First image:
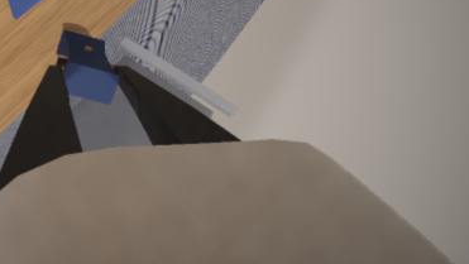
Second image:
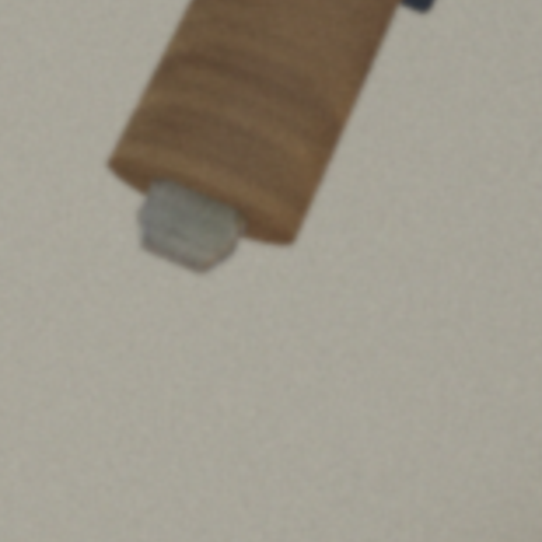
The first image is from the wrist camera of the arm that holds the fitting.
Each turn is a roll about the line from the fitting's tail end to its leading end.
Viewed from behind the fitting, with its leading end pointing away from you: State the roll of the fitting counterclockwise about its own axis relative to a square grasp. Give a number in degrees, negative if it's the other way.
-15
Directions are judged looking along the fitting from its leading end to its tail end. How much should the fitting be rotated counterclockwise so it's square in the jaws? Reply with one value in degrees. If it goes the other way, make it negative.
-15
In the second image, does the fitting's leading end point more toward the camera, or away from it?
toward
